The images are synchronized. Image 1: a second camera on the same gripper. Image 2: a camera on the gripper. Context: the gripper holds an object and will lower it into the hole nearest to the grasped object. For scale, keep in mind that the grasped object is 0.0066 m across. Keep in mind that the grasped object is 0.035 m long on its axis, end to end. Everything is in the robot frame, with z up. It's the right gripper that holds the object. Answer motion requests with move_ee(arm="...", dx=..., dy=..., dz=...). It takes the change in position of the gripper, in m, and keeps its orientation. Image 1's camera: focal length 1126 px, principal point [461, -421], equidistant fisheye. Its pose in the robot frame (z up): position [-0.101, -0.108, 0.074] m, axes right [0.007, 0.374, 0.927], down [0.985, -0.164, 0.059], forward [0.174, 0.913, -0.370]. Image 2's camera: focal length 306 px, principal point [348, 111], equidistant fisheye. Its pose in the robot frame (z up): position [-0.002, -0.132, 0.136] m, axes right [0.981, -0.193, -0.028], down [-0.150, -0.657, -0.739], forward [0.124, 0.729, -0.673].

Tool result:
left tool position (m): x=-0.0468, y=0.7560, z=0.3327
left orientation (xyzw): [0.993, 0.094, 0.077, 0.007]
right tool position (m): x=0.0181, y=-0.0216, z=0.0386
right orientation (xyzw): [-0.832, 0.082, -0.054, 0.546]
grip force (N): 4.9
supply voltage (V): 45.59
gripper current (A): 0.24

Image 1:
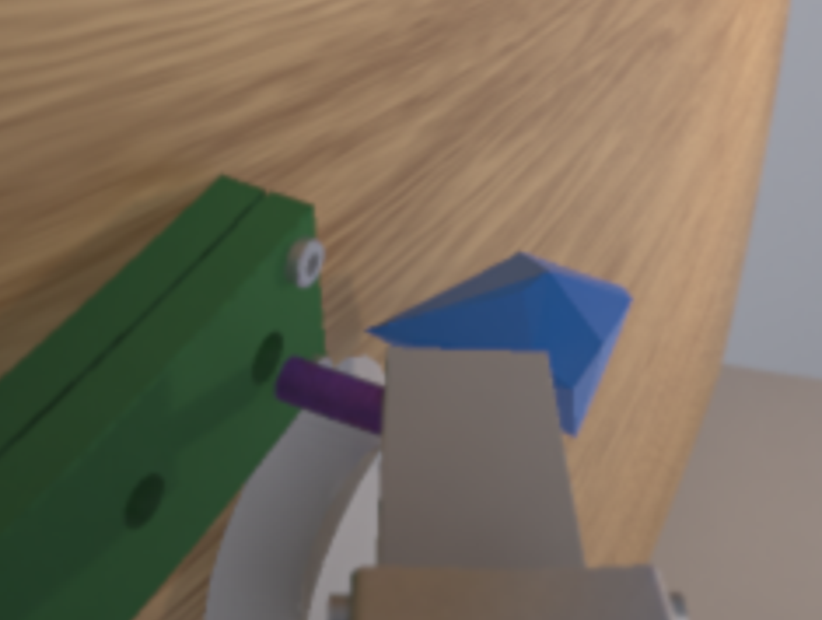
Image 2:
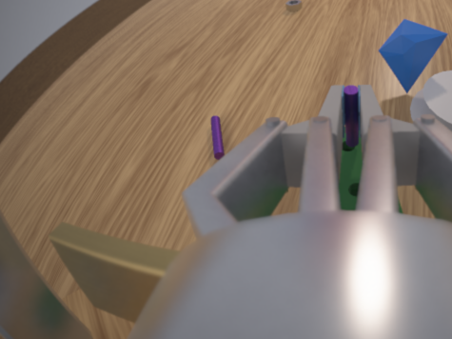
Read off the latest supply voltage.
45.59 V
